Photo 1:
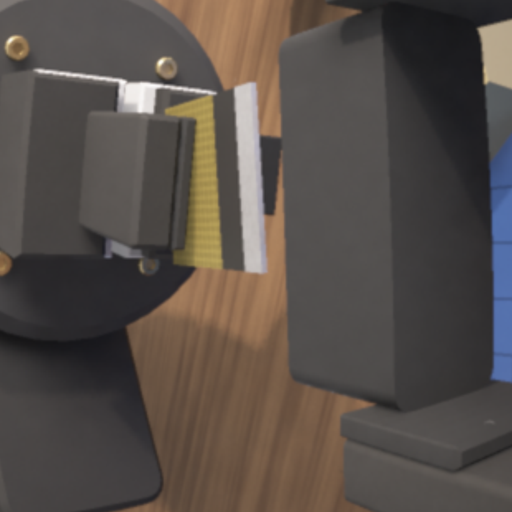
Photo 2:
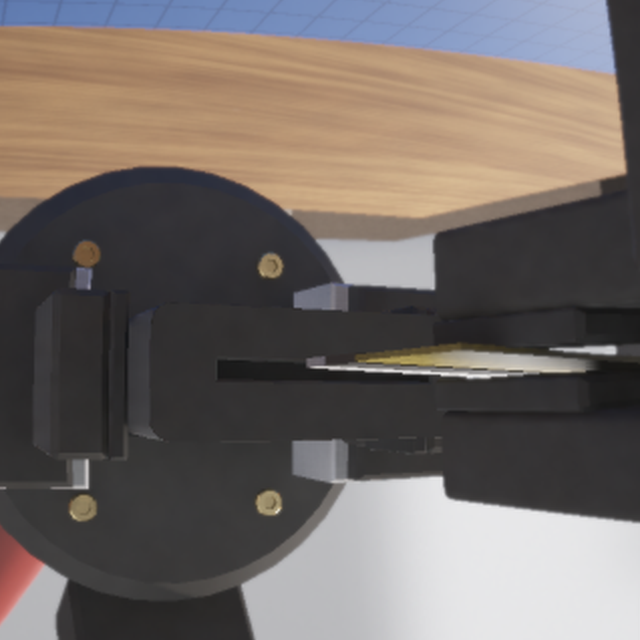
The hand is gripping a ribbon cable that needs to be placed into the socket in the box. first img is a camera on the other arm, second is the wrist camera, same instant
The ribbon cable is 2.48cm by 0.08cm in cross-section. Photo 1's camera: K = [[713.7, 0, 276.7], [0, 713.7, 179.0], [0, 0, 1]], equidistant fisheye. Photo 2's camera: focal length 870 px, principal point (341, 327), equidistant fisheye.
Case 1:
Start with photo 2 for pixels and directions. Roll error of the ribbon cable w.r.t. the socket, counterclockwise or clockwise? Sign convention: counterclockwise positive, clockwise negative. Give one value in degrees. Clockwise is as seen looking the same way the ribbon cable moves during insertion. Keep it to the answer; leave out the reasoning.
-2
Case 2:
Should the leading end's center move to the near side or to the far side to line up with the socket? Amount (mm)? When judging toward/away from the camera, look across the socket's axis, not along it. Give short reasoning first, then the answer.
Photo 2: leading end at (423, 369), socket at (329, 371)
Photo 1: leading end at (258, 177), socket at (338, 195)
Let g be the gap along the axis, d the offset away from photo 2's camera, and s the offset downward in photo 2
s ≈ 0.4 mm
In photo 2 it looks 9.1 mm out along the axis: 0.42 g + 0.91 d = 9.1
In photo 1 it looks 10.1 mm out along the axis: 0.65 g - 0.07 d + 0.76 s = 10.1
Solving: g = 15.4 mm, d = 2.9 mm
=> near side, 2.9 mm
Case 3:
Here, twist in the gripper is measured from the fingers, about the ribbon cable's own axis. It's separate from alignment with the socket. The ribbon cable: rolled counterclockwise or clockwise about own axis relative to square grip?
clockwise
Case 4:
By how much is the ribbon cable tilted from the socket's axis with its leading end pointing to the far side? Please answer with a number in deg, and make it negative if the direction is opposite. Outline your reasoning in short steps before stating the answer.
If it were straight, the ribbon cable would be seen about 31° from end-on
It's seen about 31° from end-on
Its back end leans 31 - 31 = 0°
=> 0
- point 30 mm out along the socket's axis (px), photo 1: (204, 202)
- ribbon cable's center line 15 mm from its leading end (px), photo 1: (202, 183)
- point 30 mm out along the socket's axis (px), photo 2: (484, 362)
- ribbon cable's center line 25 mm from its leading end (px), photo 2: (597, 357)
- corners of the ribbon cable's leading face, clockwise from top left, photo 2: (309, 358), (522, 371), (522, 378), (308, 367)
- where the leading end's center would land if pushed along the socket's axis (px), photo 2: (353, 373)
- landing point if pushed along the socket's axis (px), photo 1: (336, 169)
